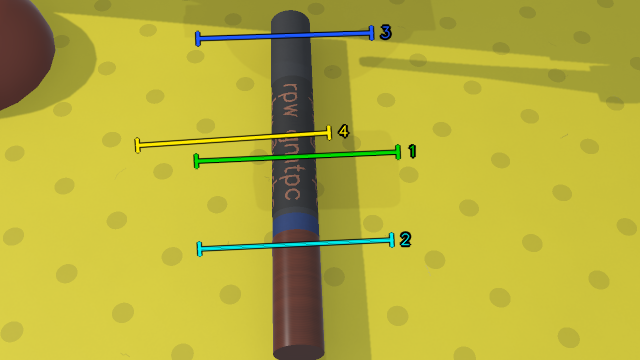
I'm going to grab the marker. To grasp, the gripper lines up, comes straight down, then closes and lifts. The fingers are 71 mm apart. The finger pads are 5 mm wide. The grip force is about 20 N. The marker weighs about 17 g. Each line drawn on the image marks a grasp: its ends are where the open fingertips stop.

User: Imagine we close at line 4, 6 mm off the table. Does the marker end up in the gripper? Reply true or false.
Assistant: true
